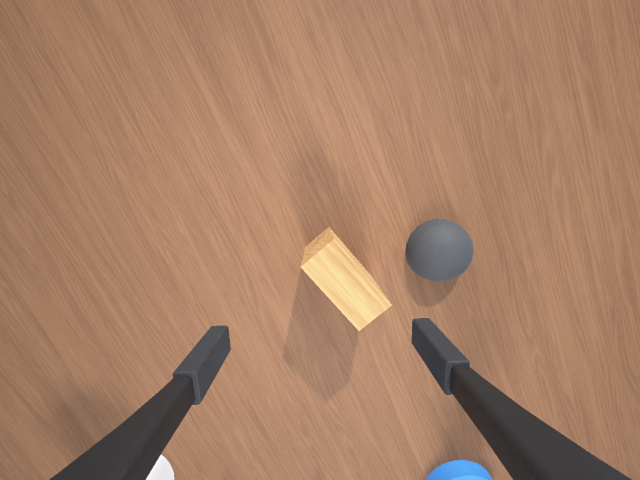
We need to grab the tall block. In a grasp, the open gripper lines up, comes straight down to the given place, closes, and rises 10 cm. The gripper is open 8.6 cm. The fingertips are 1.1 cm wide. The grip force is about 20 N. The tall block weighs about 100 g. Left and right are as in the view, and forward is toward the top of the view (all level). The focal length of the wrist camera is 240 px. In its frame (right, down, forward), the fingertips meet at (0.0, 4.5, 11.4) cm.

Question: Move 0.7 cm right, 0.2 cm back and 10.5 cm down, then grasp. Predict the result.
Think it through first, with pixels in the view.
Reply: Open fingertips: (278, 273) and (373, 269)
Their height above the table: 3.8 cm
Way in: clear.
The fingers overlap it by 3.6 cm from their tips.
Width at the pads: 4.3 cm
Once gripped, the pads press on it about 15° from head-on.
Weight: about 100 g
Center of mass: (341, 271), 0.1 cm horizontally from the middle of where it's gripped
The pads can hold that.
Answer: It's held firmly, and lifts cleanly.

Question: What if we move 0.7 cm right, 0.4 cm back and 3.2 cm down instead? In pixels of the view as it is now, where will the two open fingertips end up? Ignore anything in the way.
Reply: (260, 314) and (401, 308)

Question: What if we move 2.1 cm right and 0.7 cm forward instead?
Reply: (274, 323) and (456, 317)

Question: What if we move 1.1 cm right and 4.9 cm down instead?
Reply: (272, 296) and (399, 291)

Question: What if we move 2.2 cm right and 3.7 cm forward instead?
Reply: (273, 262) and (465, 255)

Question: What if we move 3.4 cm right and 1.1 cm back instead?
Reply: (302, 358) and (479, 351)

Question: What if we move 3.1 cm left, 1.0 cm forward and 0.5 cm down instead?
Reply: (167, 314) and (345, 307)

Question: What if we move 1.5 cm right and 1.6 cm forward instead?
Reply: (260, 306) and (445, 299)

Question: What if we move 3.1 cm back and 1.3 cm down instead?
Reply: (242, 374) and (398, 368)
